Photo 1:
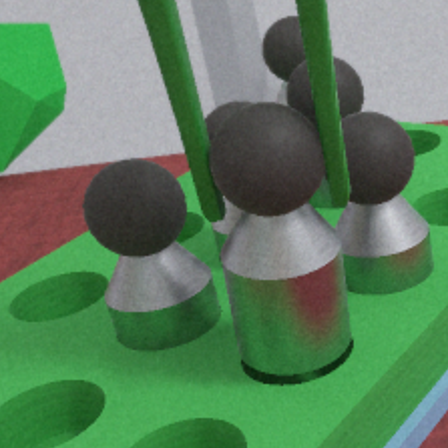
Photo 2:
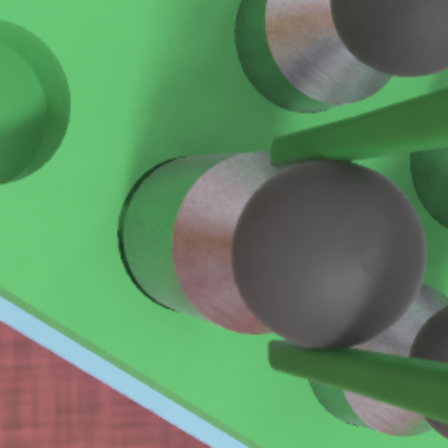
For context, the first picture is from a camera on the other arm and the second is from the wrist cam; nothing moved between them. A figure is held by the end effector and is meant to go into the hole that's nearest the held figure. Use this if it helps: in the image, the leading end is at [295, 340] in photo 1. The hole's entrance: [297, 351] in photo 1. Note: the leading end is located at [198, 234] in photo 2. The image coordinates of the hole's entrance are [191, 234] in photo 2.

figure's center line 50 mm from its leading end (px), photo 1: [263, 131]
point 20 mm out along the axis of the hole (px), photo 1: [280, 273]
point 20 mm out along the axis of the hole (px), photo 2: [247, 232]
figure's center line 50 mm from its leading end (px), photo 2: [351, 258]
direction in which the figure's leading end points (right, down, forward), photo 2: [-0.23, -0.08, 0.97]
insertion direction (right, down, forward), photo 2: [-0.29, -0.02, 0.96]
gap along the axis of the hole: 2.8 mm
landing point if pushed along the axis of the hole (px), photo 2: [191, 234]
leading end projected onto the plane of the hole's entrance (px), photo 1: [297, 351]
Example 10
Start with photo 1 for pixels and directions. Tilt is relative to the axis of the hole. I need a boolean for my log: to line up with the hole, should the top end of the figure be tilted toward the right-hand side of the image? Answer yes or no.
no
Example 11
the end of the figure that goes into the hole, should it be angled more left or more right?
right
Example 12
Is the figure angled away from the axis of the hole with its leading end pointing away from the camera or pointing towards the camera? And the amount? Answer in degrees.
away, 4°
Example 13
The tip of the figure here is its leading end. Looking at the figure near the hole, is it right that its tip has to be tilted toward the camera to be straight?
Yes
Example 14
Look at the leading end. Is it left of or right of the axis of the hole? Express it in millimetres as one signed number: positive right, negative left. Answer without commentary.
0.0
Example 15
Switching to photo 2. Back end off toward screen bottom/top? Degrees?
Toward screen bottom, 4°
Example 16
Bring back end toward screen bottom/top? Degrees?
Toward screen top, 4°
